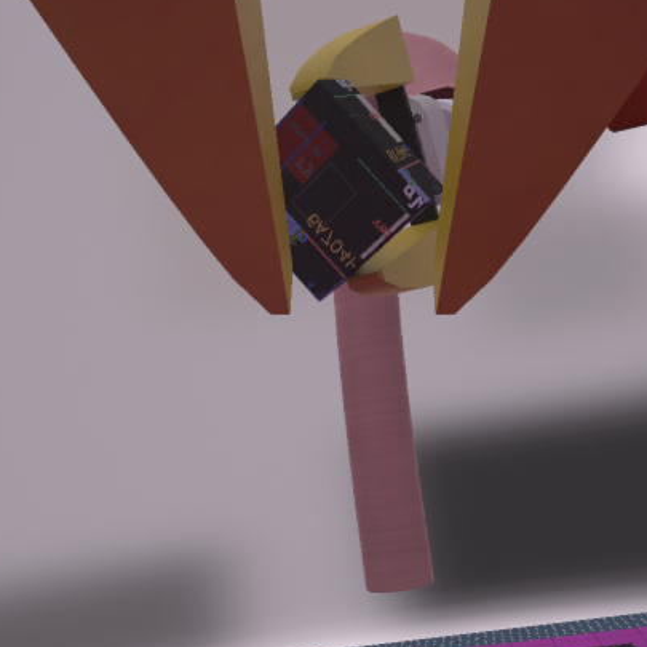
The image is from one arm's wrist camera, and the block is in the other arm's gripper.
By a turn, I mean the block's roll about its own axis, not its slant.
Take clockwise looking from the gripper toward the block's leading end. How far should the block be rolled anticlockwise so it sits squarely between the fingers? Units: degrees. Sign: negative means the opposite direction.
27

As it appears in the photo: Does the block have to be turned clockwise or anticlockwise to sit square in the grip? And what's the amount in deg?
Clockwise, 27 deg

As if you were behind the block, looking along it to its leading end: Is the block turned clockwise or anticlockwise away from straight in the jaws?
Clockwise
